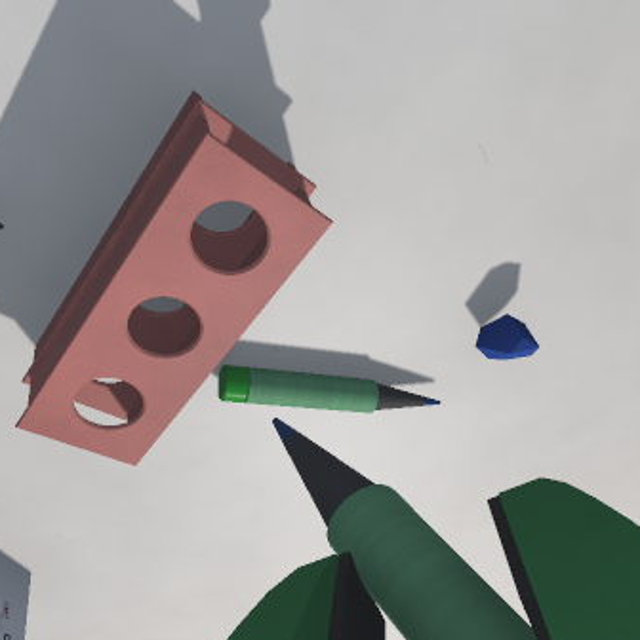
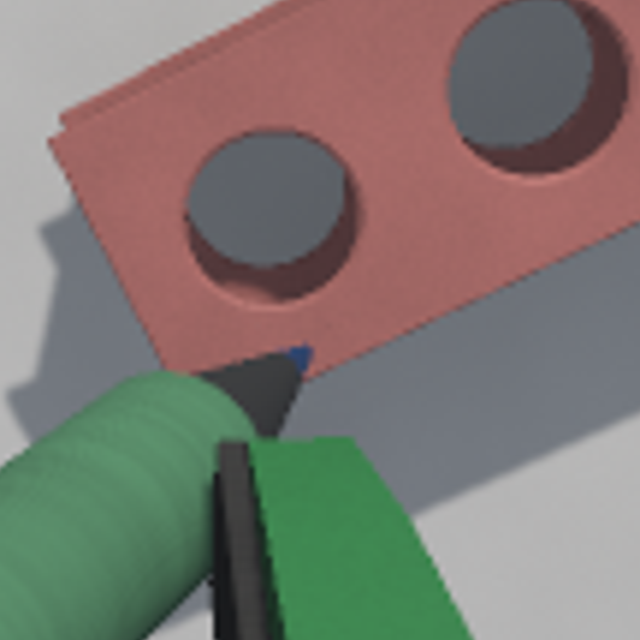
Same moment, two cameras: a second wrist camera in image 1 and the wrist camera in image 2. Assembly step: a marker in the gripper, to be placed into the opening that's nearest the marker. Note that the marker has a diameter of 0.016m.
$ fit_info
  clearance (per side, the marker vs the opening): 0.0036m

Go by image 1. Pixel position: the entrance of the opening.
x=230, y=238
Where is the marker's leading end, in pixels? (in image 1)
x=275, y=420
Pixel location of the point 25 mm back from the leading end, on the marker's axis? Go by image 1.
x=330, y=481
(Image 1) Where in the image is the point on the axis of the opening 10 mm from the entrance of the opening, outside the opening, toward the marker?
x=234, y=255
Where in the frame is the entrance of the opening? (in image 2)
x=271, y=221
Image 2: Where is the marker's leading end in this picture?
x=305, y=352
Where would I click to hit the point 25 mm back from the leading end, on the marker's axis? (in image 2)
x=222, y=424
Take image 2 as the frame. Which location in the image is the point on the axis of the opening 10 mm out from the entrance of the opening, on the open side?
x=274, y=235
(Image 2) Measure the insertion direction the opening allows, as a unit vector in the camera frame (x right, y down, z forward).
[0.10, -0.25, 0.96]
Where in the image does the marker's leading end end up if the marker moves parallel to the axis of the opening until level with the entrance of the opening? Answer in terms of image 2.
x=273, y=205
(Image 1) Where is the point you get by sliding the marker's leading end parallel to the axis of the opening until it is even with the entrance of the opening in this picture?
x=233, y=244
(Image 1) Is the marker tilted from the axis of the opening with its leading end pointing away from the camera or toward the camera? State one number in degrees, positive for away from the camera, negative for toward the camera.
7
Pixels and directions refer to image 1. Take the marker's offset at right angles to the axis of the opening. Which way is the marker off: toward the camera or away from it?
Away from the camera, 2 mm.
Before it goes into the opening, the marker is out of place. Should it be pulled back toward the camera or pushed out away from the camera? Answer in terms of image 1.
Pulled back
